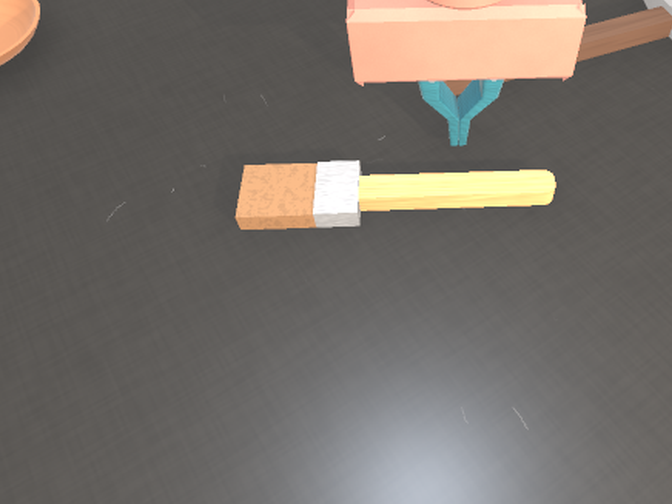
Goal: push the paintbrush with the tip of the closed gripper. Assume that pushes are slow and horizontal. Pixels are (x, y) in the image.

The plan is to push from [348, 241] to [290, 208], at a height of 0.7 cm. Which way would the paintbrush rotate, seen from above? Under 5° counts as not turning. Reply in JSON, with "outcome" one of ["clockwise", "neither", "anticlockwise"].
{"outcome": "clockwise"}
